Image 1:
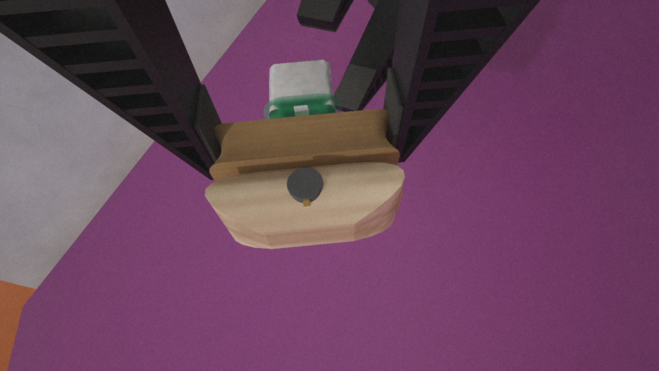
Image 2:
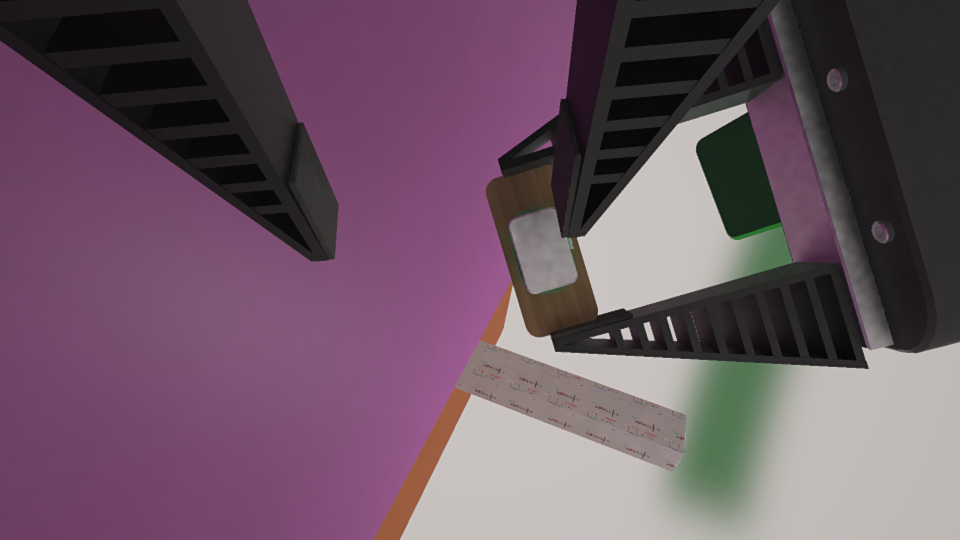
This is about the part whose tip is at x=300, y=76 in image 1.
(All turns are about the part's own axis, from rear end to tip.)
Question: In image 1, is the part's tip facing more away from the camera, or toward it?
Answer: away
